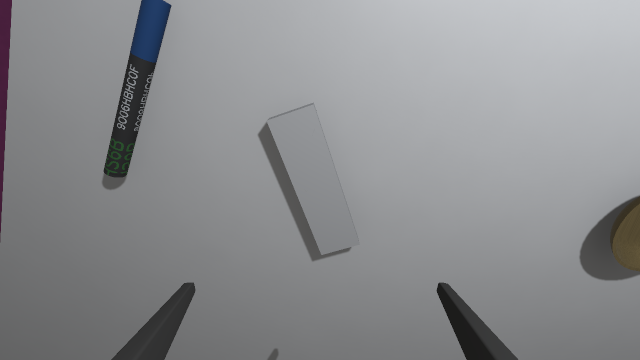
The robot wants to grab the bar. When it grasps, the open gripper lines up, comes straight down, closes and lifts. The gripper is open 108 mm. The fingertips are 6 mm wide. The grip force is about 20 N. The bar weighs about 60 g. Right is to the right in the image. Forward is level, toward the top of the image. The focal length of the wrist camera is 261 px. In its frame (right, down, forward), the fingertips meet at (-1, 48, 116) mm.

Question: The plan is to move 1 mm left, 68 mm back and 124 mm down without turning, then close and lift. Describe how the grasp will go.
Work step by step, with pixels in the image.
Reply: Open fingertips: (261, 242) and (371, 243)
Their height above the table: 2 mm
Way in: clear.
The fingers overlap it by 11 mm from their tips.
They only catch its edge, so the first finger pushes it aside.
Answer: A finger catches its edge, and pushes it aside.

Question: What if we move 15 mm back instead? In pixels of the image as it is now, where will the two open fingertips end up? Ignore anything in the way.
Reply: (200, 311) and (431, 311)

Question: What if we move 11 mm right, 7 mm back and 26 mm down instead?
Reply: (237, 260) and (434, 260)
